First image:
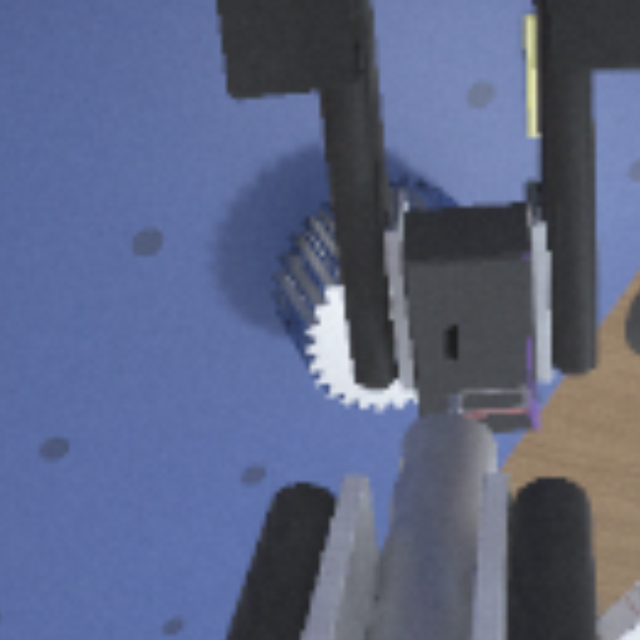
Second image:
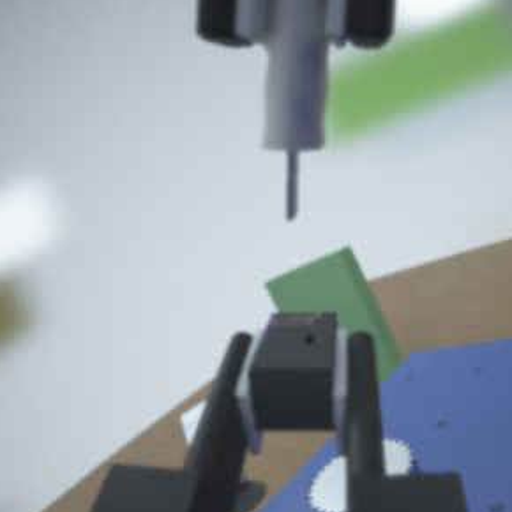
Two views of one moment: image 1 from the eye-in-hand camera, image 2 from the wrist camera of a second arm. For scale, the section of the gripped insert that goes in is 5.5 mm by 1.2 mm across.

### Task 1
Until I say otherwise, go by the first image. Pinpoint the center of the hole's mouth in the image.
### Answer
[451, 344]
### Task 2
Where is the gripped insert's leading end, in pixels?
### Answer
[456, 407]
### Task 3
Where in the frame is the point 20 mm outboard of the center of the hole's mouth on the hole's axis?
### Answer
[452, 431]
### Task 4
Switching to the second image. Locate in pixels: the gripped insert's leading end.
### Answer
[292, 217]
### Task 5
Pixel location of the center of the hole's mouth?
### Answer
[310, 338]
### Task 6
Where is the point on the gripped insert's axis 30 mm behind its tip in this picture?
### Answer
[298, 50]
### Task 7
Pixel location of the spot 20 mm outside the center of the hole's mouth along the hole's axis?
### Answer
[306, 253]
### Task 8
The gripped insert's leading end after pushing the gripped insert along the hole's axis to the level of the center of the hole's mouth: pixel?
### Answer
[299, 360]
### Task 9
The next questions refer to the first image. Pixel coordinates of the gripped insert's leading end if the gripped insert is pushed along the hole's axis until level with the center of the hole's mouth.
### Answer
[454, 280]
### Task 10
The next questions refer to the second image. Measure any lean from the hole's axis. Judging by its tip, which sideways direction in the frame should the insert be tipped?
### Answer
Right
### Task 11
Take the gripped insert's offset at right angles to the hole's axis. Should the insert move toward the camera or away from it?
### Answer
away
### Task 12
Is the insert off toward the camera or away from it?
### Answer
toward
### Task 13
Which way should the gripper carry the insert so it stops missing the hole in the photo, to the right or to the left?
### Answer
It should carry it to the right.
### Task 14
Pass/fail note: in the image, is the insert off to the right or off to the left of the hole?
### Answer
Off to the left
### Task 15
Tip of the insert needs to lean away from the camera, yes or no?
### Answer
No
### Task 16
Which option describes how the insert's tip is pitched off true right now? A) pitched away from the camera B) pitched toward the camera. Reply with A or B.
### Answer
A
